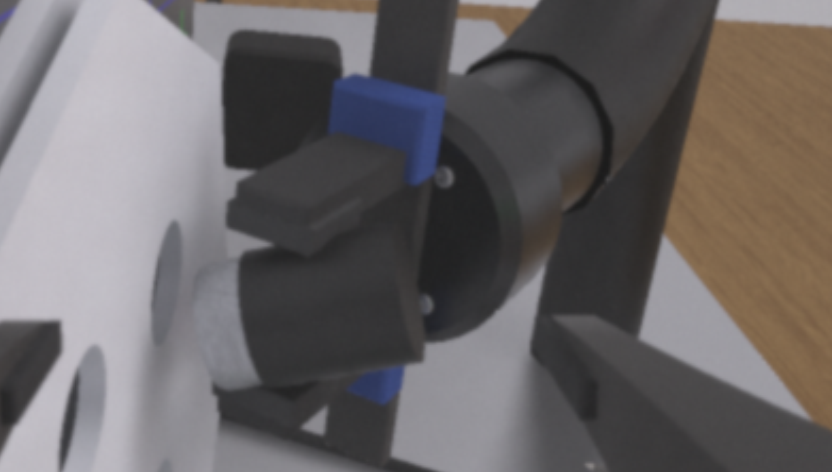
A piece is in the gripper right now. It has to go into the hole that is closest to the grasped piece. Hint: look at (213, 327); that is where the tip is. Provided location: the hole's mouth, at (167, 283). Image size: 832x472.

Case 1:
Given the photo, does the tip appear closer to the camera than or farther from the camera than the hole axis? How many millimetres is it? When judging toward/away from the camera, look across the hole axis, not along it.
Hard to tell from this view: probably between 7.0 mm closer and 3.0 mm farther. A closer look or another angle would help.
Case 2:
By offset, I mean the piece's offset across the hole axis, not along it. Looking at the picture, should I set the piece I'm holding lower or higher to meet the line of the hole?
higher
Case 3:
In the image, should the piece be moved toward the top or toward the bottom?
Top
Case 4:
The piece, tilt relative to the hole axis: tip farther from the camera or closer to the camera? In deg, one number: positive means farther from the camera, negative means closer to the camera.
+8
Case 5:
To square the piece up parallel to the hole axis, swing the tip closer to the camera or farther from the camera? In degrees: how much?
8° closer
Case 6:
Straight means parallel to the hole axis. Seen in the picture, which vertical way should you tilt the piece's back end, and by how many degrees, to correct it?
Down, 17°
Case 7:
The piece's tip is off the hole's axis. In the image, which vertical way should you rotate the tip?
Up
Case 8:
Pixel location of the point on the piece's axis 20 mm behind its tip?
(304, 310)
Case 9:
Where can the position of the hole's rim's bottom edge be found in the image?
(158, 347)
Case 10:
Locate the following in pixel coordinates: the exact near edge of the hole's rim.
(153, 280)
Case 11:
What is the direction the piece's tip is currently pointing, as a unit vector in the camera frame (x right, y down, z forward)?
[-0.96, 0.19, 0.20]
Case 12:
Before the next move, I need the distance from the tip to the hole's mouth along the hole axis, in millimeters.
12.0
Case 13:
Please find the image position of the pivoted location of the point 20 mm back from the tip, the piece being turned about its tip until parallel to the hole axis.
(307, 339)
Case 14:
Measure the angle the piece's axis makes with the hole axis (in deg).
19
